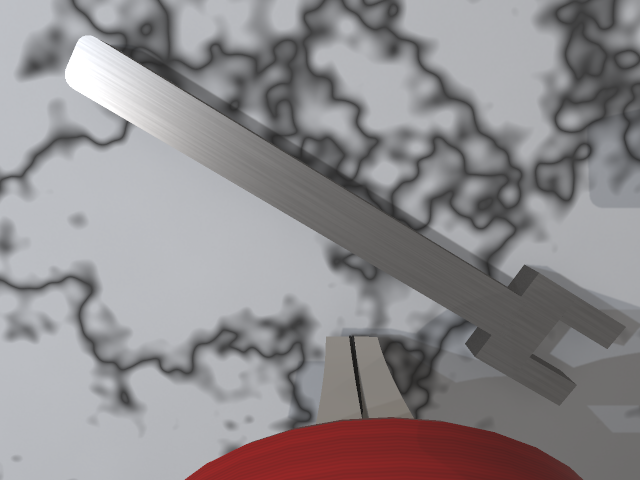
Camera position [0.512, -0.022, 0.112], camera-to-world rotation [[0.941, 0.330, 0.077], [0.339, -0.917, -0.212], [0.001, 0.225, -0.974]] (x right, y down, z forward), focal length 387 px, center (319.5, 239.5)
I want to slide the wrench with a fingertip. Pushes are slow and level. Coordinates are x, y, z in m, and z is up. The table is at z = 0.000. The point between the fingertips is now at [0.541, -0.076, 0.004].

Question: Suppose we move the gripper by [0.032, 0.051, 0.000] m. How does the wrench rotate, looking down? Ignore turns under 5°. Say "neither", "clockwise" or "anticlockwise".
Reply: anticlockwise

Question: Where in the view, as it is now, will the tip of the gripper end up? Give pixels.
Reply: [519, 232]

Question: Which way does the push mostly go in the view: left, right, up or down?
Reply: right

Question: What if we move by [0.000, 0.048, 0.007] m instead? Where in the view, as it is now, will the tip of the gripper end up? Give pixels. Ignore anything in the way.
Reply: [417, 207]

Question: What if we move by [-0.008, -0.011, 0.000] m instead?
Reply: [313, 375]
